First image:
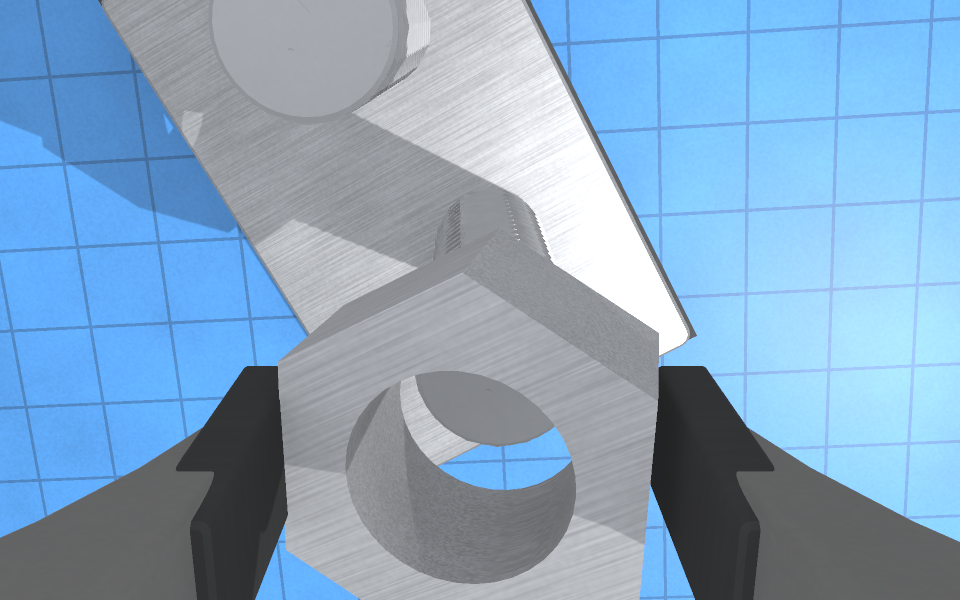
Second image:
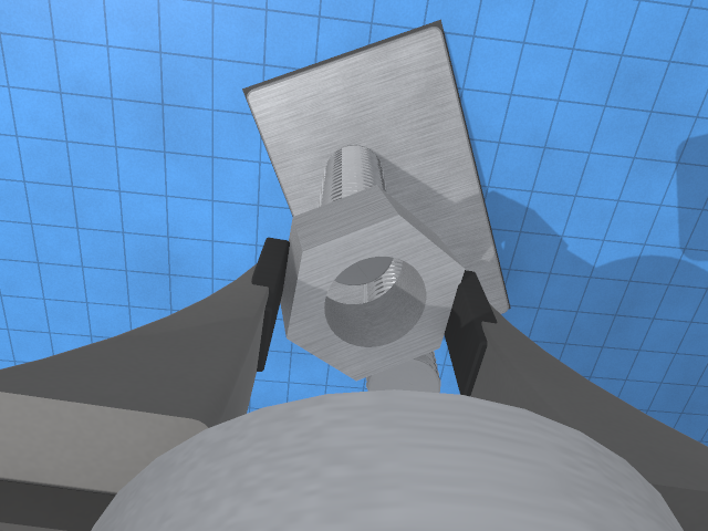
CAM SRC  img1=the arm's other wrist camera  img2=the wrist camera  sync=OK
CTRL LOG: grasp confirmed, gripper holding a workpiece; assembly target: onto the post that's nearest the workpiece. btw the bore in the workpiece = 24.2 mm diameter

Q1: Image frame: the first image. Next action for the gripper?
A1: Swing the workpiece's rear end 12° to the right, pivoting on its leading end. Move the workpiece 1.1 mm to the right. Then slide it straight on.
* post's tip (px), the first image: [500, 370]
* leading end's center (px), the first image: [493, 402]
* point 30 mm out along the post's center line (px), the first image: [508, 478]
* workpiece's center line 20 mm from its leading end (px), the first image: [458, 479]
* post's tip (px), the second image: [354, 249]
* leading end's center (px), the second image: [358, 264]
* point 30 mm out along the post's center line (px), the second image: [354, 301]
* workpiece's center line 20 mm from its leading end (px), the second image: [375, 302]
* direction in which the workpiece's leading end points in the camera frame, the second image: [-0.20, -0.44, 0.87]
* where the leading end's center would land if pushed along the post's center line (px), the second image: [357, 249]
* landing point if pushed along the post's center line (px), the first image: [492, 372]
